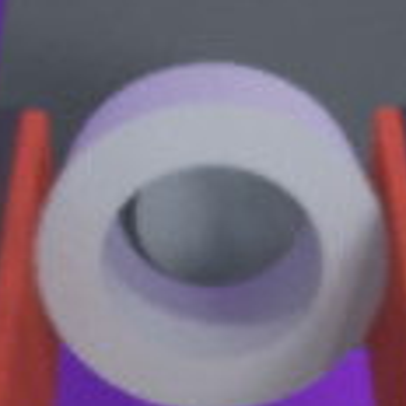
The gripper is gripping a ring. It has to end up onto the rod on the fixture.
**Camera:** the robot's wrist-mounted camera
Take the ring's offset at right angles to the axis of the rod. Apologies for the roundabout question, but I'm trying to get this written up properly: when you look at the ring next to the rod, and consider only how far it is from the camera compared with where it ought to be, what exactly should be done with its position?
Move it farther from the camera
